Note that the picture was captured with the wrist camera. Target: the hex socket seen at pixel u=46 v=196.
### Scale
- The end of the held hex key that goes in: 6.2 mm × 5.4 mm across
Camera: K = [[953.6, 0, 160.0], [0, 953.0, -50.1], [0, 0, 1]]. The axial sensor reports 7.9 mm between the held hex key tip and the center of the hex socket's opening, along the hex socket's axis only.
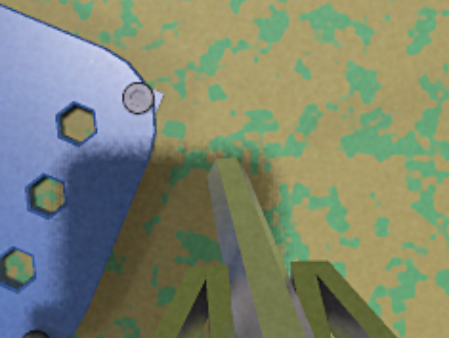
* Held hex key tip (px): (227, 175)
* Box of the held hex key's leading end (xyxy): [208, 157, 245, 193]
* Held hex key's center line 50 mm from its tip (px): (254, 266)
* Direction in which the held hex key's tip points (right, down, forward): [0.01, 0.05, 1.00]
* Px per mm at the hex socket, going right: 6.1
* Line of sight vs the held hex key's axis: 11°
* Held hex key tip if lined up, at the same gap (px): (38, 202)
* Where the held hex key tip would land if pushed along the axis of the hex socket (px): (224, 170)
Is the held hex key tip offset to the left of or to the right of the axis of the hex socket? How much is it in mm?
Right, 29 mm
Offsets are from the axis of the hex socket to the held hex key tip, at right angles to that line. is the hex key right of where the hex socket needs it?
yes
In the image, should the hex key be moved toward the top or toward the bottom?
Bottom
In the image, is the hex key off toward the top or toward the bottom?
Top
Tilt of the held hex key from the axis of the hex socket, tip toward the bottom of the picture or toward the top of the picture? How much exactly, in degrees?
Up, 5°
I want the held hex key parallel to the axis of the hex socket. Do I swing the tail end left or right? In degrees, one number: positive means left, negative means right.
1
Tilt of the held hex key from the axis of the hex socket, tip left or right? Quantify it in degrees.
Left, 1°
